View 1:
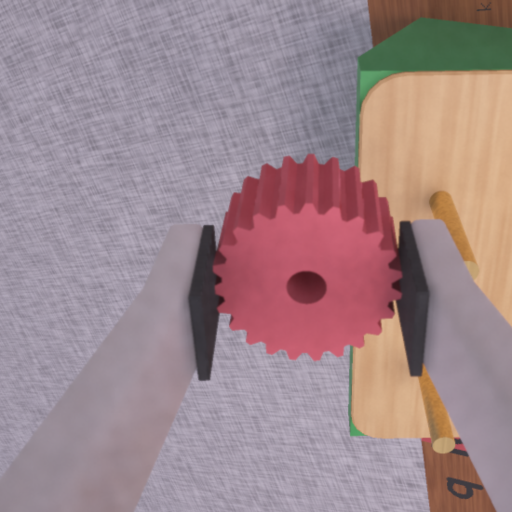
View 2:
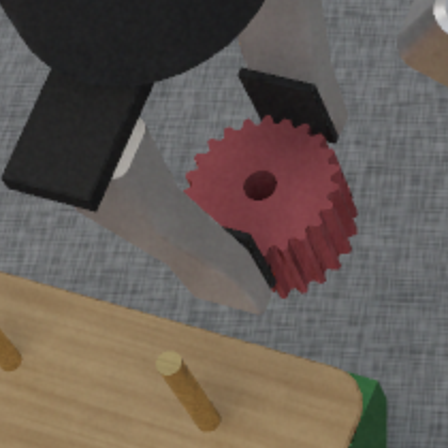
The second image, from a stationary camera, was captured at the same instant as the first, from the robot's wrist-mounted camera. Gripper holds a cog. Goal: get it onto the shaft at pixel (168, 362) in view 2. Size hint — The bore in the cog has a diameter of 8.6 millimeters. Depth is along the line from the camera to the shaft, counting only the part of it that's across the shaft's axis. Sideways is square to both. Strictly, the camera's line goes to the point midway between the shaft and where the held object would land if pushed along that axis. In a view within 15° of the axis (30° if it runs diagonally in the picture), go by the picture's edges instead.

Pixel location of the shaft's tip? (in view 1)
[465, 272]

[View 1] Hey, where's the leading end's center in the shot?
[308, 231]

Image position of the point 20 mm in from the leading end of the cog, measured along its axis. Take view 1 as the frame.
[306, 278]

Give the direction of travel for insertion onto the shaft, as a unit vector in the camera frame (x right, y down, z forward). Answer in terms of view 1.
[-0.01, -0.54, 0.84]

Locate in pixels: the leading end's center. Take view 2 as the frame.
[281, 229]

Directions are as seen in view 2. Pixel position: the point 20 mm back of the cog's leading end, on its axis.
[263, 192]

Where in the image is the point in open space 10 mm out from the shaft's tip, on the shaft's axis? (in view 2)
[158, 347]

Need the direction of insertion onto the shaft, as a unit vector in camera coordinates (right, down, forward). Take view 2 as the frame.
[0.33, 0.36, 0.87]

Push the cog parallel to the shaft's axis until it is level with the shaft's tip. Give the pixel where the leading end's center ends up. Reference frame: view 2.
[288, 243]

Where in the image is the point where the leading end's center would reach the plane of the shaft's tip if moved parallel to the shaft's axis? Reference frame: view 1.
[308, 215]

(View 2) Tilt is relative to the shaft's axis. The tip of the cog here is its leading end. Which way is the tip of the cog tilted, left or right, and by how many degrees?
Left, 2 degrees

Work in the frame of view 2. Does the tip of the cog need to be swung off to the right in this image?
Yes.

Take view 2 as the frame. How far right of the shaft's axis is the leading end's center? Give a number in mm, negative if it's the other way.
42.7

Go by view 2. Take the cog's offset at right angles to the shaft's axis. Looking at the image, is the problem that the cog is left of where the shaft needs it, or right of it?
It's right of it.

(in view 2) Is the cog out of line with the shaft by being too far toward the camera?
No

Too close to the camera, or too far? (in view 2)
Too far.

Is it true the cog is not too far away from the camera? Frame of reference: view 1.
Yes

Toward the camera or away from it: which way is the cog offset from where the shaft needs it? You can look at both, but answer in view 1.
Toward
